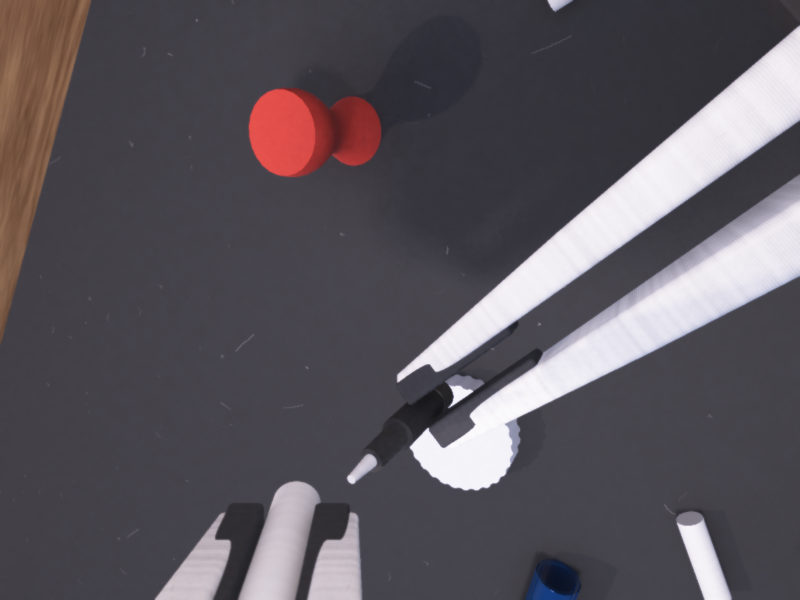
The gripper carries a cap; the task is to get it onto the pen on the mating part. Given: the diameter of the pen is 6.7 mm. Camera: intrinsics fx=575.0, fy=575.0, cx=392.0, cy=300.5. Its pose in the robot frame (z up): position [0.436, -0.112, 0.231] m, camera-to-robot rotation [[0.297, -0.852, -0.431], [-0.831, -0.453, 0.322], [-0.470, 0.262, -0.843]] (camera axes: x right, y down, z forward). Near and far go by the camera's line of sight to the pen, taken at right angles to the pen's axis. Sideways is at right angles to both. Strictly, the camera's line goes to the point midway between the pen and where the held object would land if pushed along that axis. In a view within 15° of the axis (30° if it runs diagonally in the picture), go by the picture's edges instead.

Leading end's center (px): (297, 502)
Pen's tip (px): (351, 479)
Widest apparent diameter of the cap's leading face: 47 px
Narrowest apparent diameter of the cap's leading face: 42 px
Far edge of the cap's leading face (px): (283, 519)
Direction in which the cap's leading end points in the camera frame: [-0.01, -0.20, 0.98]
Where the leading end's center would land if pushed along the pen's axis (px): (327, 474)
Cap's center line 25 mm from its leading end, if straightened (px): (208, 582)
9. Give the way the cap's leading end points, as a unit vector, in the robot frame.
[-0.25, 0.42, -0.87]
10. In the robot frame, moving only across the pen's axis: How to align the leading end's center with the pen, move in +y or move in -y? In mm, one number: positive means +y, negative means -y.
-6
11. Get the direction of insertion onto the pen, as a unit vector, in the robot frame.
[0.02, -0.01, -1.00]
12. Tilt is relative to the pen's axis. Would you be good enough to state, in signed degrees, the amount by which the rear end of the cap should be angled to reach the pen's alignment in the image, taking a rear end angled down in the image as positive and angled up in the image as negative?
-18°
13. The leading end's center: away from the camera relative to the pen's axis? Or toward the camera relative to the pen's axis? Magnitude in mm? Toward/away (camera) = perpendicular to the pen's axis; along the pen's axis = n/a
Away, 5 mm
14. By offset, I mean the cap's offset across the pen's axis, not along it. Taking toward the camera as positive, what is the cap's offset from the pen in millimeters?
-5 mm
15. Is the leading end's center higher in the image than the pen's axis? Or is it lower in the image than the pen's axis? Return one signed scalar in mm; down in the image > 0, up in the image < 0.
-4
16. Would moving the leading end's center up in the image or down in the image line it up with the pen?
Down
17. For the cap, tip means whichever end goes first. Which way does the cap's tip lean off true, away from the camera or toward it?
Away
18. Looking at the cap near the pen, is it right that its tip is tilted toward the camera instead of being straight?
No
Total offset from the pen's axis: 6 mm
